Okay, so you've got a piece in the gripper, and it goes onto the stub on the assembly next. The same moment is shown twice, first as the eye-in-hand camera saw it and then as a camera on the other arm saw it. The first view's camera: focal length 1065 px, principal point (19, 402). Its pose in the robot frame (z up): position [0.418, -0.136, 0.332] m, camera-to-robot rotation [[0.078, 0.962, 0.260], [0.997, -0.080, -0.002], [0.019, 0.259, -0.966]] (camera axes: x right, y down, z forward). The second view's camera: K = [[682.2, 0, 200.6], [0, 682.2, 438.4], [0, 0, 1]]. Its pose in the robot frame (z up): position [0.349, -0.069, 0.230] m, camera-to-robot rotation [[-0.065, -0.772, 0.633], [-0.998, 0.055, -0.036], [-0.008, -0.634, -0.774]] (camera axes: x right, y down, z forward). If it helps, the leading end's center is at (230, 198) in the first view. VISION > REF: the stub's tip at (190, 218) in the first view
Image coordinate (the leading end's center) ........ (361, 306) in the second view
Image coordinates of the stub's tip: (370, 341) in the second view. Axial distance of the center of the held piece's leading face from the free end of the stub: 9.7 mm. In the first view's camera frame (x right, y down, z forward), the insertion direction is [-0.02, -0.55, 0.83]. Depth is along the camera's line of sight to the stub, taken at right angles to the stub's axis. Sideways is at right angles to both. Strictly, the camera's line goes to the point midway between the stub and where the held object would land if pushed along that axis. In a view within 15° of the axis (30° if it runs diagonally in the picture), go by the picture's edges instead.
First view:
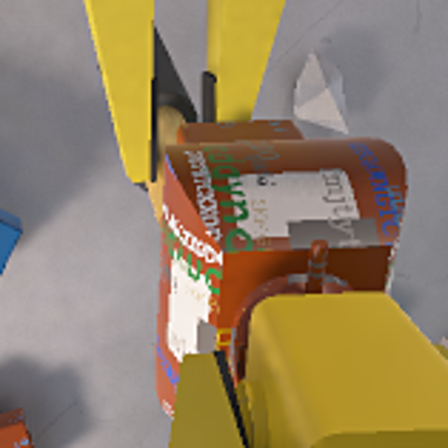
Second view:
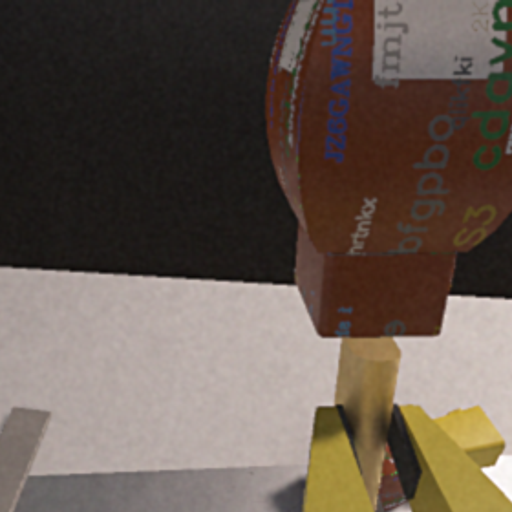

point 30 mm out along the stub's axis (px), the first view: (220, 299)
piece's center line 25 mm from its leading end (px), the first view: (262, 267)
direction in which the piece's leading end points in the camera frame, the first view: [-0.02, -0.55, 0.83]
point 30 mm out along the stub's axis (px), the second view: (395, 165)
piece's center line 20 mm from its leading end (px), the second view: (377, 178)
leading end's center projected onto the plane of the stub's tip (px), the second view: (354, 359)
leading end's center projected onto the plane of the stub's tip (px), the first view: (219, 176)

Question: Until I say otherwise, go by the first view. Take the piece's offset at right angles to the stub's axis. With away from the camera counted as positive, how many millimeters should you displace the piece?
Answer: 5 mm

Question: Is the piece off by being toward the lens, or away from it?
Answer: Toward the lens, 5 mm.
